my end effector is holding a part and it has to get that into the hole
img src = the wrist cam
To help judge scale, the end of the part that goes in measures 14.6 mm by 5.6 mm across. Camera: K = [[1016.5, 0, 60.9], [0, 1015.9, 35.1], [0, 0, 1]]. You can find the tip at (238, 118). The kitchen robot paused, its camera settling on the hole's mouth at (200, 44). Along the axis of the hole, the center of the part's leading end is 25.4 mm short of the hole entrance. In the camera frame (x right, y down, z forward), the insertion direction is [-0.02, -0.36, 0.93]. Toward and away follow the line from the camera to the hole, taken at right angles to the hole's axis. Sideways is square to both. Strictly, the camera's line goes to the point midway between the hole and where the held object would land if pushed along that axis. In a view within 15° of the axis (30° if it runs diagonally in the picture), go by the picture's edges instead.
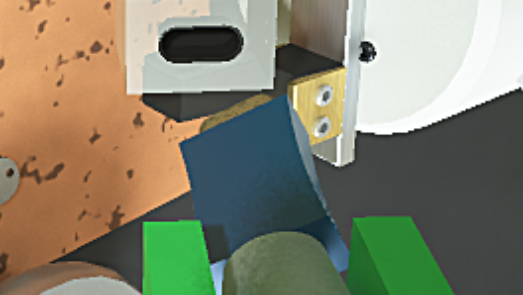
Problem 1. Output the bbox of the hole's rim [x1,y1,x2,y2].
[162, 28, 239, 59]
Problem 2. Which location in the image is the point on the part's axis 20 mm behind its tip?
(253, 181)
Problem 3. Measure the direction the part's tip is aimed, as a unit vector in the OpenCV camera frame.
[0.04, -0.41, 0.91]
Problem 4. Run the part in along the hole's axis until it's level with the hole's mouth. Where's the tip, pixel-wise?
(214, 62)
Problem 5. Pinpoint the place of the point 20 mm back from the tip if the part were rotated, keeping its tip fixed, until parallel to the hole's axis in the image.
(261, 174)
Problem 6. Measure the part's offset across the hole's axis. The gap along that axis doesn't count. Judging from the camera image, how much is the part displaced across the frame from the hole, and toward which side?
1 mm toward the right
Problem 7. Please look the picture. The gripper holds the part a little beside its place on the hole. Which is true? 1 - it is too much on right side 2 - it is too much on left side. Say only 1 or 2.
1
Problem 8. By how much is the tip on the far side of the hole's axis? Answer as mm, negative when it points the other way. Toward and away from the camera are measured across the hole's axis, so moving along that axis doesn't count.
5
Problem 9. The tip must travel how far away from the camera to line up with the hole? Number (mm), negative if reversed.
-5
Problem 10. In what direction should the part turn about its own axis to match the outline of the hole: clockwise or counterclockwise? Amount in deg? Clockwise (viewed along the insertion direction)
28° clockwise
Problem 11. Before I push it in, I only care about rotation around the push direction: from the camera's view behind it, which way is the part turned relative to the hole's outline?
Counterclockwise
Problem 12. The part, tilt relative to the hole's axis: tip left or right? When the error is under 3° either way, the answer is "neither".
right
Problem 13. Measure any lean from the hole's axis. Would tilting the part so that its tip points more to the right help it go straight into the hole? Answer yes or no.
no
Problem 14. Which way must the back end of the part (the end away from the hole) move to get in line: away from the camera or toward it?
Toward it
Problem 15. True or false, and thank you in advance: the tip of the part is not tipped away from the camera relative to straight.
True
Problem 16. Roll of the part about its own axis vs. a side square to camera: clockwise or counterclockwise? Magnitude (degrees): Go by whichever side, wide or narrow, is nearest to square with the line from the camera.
14° counterclockwise
